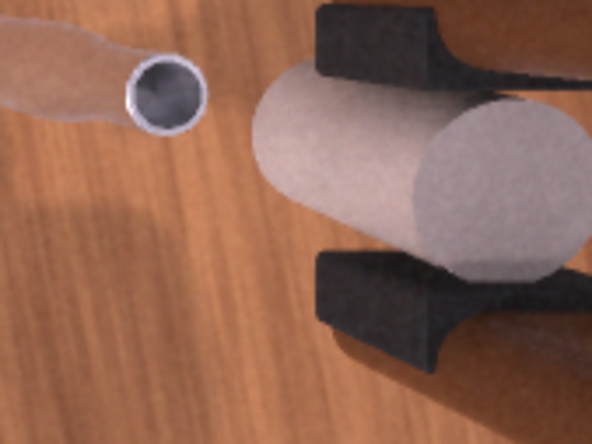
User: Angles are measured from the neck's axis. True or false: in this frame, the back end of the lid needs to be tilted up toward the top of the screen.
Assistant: True
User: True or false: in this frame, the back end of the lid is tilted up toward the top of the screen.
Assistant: False
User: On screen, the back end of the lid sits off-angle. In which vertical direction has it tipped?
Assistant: Down
